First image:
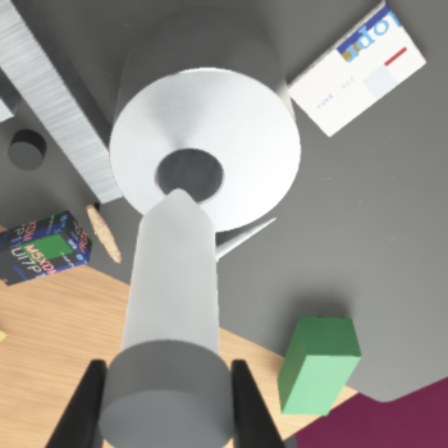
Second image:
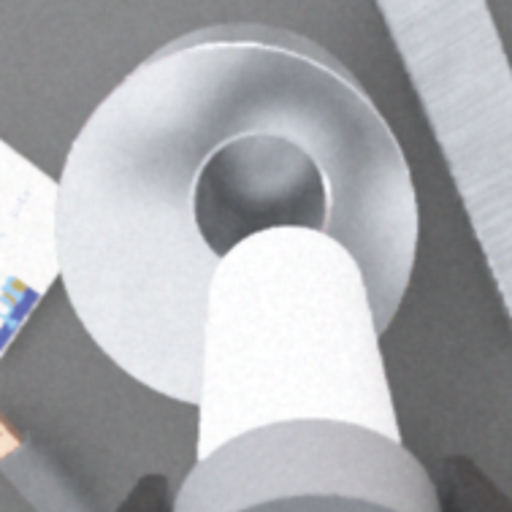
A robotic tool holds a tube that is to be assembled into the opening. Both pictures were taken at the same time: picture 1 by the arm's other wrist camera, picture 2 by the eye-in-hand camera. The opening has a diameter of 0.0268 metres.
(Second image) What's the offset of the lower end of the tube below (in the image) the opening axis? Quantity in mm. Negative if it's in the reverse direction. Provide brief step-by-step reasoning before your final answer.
Tip at (282, 248), opening at (259, 206)
Gap along the axis ≈ 16.4 mm
Pushed straight in, it lands at (281, 226)
Its miss has a component of 19.8 px down in the image
Scale that way ≈ 5.06 px/mm
Offset = 19.8 / 5.06 = 3.9 mm
Answer: +3.9

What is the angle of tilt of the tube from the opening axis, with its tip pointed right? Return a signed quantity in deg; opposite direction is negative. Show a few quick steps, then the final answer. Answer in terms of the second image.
Tip at (282, 248)
50 mm back along its center line: (293, 382)
If it were straight, that would be at (285, 345)
The difference has a component of 9.0 px right
At about 6.96 px/mm, that's 9.0 / 6.96 = 1.3 mm
Its tail end leans asin(1.3 / 50) = 1° that way, so its tip points left
Answer: -1

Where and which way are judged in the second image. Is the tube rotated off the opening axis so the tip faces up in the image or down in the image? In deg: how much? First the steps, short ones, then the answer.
Tip at (282, 248)
50 mm back along its center line: (293, 382)
If it were straight, that would be at (285, 345)
The difference has a component of 37.3 px down in the image
At about 6.52 px/mm, that's 37.3 / 6.52 = 5.7 mm
Its tail end leans asin(5.7 / 50) = 7° that way, so its tip points up in the image
Answer: 7° up
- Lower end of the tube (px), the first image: (178, 196)
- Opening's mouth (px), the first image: (189, 178)
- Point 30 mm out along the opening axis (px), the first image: (189, 229)
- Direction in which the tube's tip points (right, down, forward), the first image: [0.01, -0.69, 0.72]
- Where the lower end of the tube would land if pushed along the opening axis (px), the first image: (179, 169)

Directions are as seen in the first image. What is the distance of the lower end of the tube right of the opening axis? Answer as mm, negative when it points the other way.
-4.1

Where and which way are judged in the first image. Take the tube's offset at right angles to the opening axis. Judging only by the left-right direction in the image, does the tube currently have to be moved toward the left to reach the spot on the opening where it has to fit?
No
